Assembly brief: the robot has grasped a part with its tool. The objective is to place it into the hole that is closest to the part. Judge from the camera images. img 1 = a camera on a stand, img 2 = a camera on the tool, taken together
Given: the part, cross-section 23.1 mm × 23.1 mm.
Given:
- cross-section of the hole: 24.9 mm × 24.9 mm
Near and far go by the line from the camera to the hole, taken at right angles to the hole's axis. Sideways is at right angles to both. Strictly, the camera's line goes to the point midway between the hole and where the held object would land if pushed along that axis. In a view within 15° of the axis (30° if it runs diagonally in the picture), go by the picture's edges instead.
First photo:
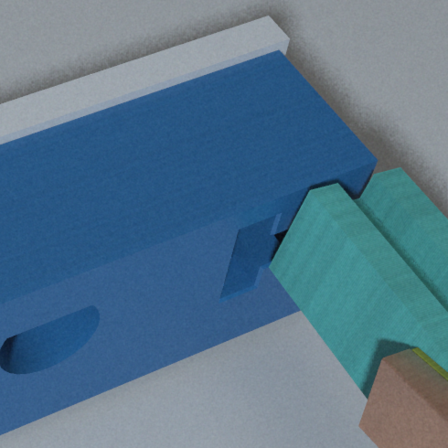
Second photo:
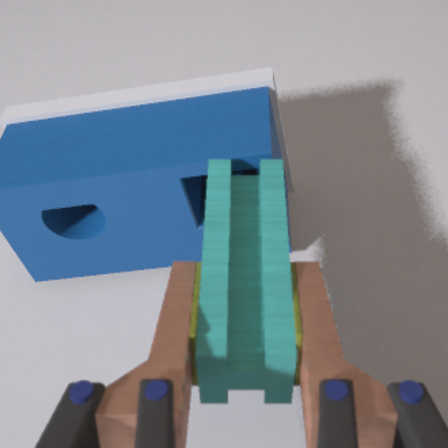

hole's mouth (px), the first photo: (281, 247)
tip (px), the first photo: (333, 218)
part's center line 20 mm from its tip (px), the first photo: (393, 291)
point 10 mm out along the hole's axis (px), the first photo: (308, 282)
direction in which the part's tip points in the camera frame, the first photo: [-0.42, -0.73, 0.54]
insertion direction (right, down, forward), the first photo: [-0.42, -0.73, 0.54]
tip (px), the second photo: (245, 185)
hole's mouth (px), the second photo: (225, 200)
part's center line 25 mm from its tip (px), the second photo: (245, 247)
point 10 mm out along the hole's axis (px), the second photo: (225, 222)
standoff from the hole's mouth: 3.1 mm
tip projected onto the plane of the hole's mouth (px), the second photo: (245, 178)
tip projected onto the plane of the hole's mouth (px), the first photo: (324, 207)
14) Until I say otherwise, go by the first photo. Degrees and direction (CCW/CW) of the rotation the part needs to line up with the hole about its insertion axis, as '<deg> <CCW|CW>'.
10.4 CCW
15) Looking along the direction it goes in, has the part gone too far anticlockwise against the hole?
No
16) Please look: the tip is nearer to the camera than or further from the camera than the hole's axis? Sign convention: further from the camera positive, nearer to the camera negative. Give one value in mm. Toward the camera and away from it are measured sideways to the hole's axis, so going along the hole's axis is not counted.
-2.9
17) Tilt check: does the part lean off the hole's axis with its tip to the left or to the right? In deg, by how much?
0.0 degrees
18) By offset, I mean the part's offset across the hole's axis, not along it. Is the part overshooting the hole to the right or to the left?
right
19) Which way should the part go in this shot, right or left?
It should go left.
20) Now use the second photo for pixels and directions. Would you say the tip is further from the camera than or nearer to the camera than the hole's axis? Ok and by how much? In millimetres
10.4 mm nearer
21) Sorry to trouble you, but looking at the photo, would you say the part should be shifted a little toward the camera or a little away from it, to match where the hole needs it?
away
